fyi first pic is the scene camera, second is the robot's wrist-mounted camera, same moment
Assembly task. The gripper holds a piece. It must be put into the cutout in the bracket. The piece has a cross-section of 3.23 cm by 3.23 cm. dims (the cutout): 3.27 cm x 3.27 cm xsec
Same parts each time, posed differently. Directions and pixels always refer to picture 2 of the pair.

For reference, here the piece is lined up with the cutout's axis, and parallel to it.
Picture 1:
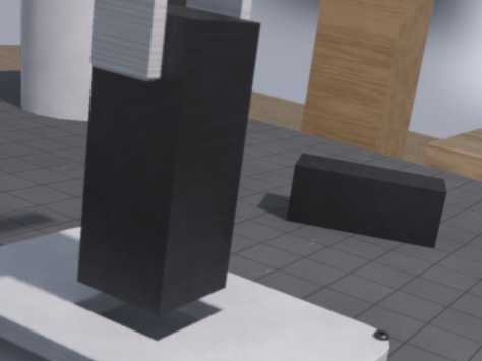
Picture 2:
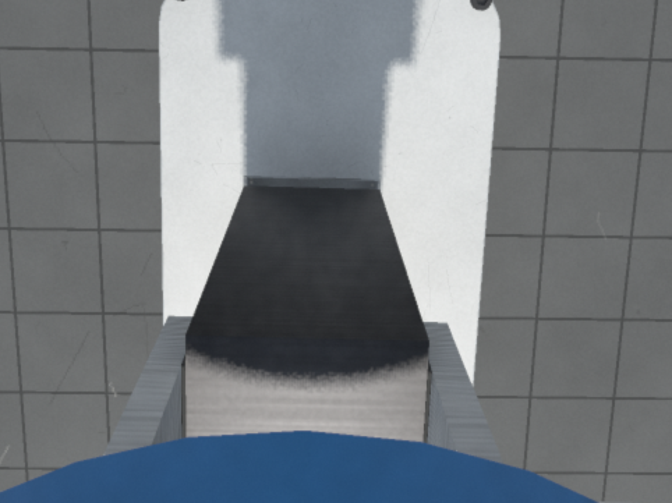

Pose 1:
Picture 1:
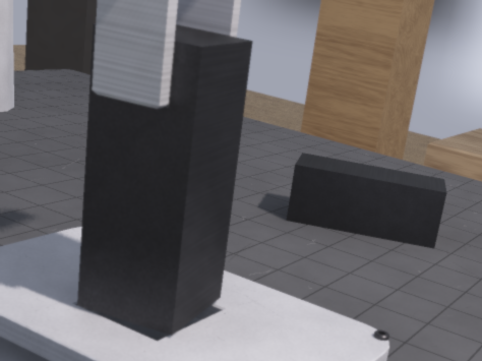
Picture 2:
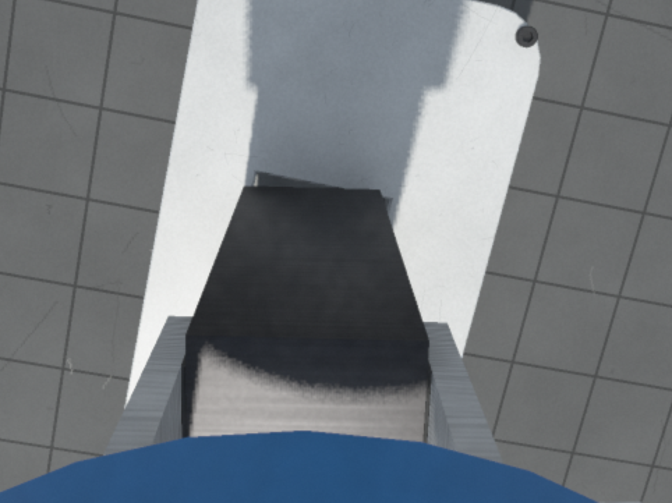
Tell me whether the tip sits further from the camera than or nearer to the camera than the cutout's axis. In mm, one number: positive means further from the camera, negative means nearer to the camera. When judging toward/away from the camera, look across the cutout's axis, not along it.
0
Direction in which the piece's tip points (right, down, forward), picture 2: [-0.01, -0.22, 0.98]

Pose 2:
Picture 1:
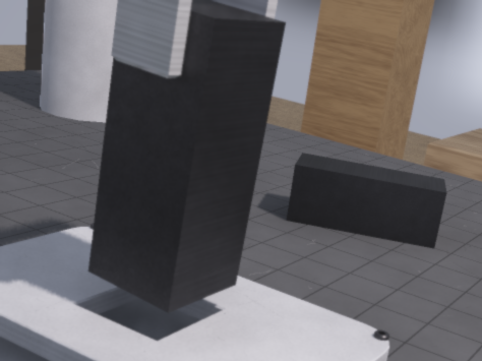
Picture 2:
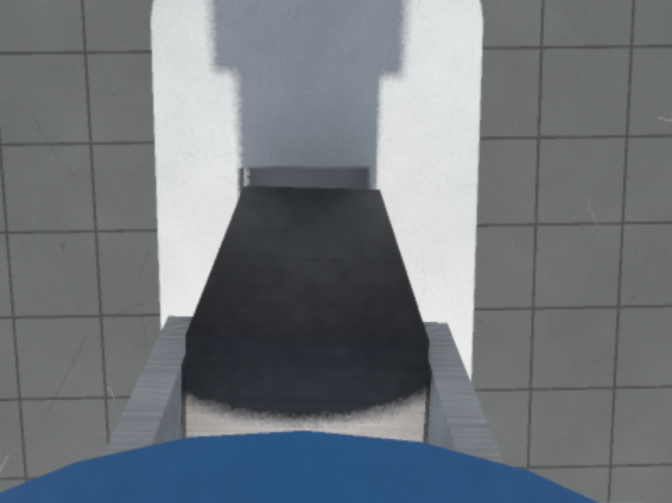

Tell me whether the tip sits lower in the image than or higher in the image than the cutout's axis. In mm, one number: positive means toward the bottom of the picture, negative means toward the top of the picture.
+3
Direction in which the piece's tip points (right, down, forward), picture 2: [-0.01, -0.22, 0.98]

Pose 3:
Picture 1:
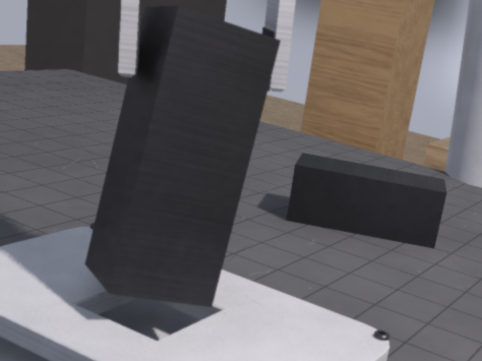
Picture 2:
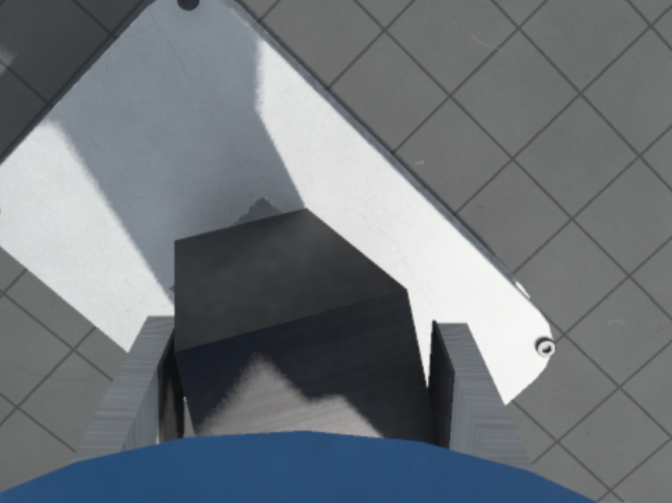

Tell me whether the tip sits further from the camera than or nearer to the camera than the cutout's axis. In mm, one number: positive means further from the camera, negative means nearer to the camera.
-2
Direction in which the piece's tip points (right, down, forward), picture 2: [-0.19, -0.08, 0.98]

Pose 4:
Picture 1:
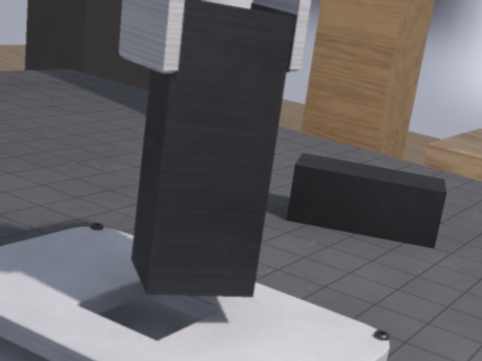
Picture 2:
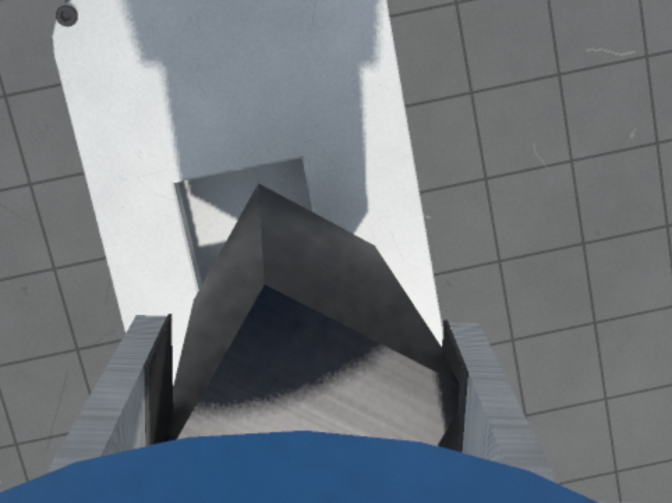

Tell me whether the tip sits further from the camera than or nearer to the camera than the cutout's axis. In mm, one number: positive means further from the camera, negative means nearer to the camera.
+6
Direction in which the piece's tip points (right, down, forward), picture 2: [-0.10, -0.14, 0.98]

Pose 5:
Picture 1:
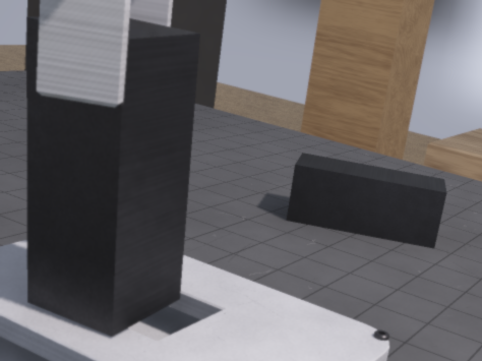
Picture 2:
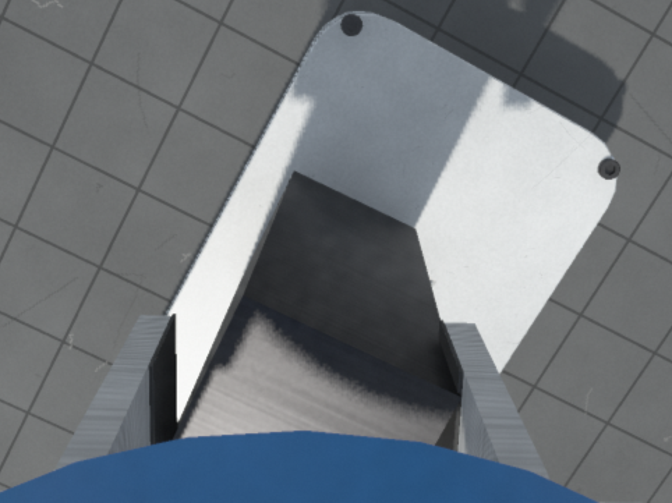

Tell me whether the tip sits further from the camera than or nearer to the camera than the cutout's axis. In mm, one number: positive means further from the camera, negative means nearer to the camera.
-13
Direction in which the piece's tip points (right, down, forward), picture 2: [0.04, -0.20, 0.98]
